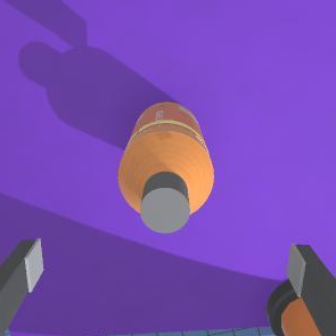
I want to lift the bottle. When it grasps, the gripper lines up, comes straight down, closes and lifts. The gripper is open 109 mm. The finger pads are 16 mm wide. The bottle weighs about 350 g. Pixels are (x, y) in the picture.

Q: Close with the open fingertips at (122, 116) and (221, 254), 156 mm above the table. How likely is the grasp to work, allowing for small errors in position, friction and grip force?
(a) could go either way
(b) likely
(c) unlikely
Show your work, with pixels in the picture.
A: Way in: clear.
The fingers overlap it by 22 mm from their tips.
Width at the pads: 27 mm
Once gripped, the pads press on it head-on.
Weight: about 350 g
Center of mass: (166, 155), 8 mm horizontally from the middle of where it's gripped
The pads can hold that.
Answer: b
